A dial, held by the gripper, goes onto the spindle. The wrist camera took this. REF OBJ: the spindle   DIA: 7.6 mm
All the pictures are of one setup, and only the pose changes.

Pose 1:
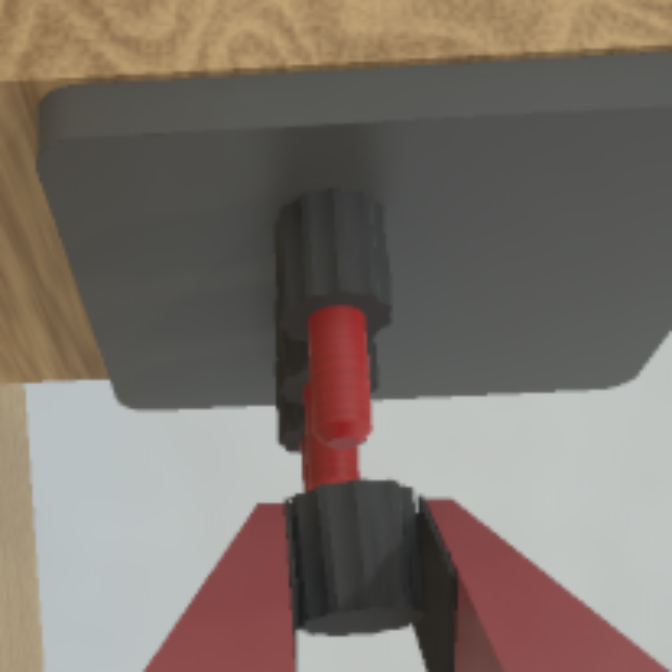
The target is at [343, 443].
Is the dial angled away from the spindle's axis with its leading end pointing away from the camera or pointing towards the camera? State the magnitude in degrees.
0°

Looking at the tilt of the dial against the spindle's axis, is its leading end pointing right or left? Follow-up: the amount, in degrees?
left, 3°

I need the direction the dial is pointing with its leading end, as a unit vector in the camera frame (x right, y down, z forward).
[-0.08, -0.97, 0.24]

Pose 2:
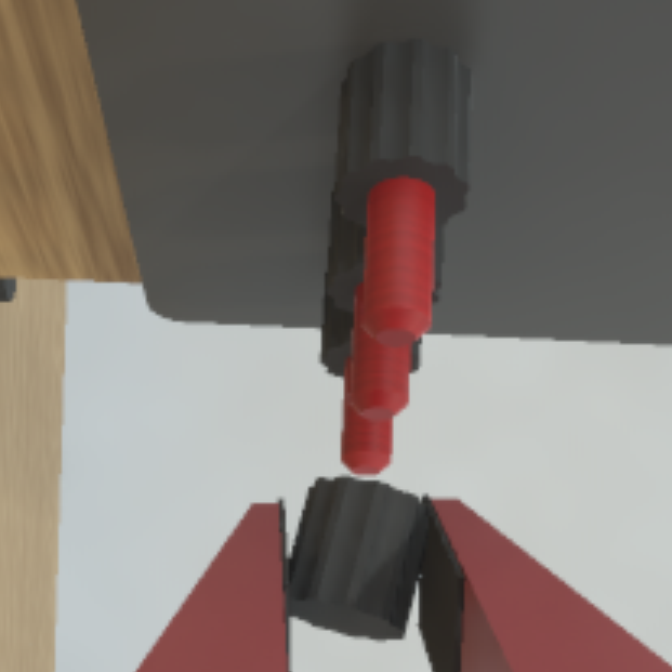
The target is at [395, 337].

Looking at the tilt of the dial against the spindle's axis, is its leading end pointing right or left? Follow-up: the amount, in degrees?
right, 11°

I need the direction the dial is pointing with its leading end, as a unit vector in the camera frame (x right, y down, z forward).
[0.27, -0.94, 0.22]

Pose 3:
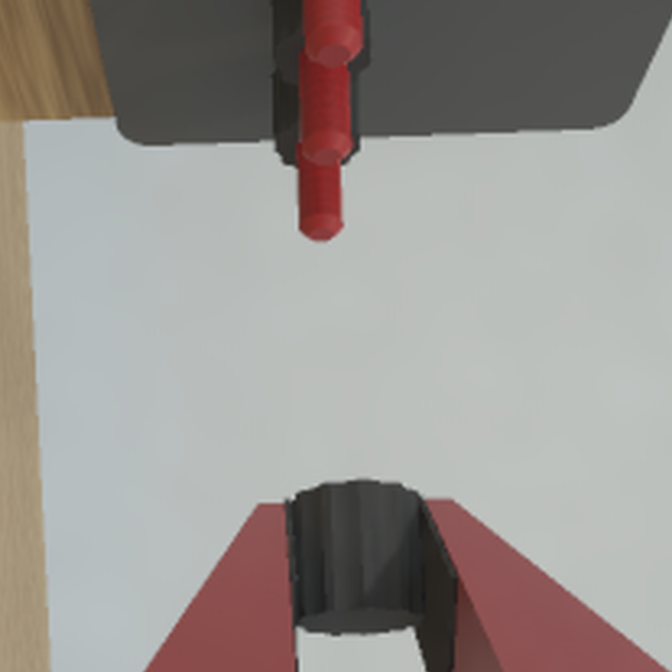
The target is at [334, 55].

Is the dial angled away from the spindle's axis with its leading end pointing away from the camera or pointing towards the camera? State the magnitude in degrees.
0°

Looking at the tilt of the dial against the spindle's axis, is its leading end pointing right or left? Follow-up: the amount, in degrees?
0°

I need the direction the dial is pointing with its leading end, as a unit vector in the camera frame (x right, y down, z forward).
[-0.02, -0.97, 0.24]

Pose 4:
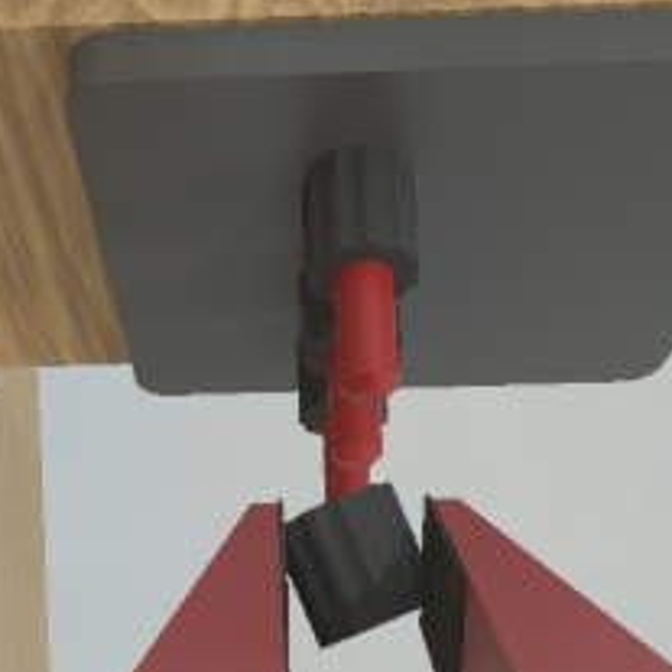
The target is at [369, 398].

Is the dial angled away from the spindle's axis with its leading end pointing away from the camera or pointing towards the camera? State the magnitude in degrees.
towards, 14°

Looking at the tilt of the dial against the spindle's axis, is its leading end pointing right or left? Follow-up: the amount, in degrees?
left, 20°

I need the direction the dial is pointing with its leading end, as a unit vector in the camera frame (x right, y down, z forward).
[-0.39, -0.92, 0.09]
